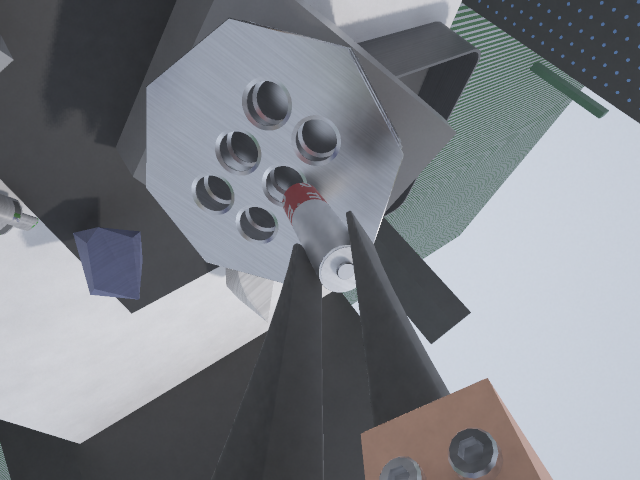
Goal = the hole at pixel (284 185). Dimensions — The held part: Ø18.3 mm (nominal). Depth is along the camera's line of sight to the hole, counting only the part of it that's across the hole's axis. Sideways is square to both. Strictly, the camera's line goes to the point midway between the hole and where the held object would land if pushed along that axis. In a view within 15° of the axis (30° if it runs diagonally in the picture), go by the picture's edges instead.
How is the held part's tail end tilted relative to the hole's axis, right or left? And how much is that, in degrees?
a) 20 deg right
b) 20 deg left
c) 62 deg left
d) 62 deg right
a
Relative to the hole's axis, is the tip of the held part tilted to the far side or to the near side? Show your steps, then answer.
Tip at (300, 200)
50 mm back along its center line: (331, 248)
If it were straight, that would be at (274, 251)
The difference has a component of 25.7 px to the near side
At about 2.41 px/mm, that's 25.7 / 2.41 = 10.7 mm
Its tail end leans asin(10.7 / 50) = 12° that way, so its tip points to the far side
So: far side
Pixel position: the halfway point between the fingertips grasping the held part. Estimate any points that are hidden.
(333, 243)
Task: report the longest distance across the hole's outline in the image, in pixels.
40
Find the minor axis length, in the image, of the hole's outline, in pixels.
36
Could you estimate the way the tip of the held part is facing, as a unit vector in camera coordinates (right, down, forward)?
[-0.27, -0.43, 0.86]
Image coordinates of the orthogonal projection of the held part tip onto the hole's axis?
(281, 190)
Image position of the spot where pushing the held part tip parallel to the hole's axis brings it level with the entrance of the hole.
(303, 195)
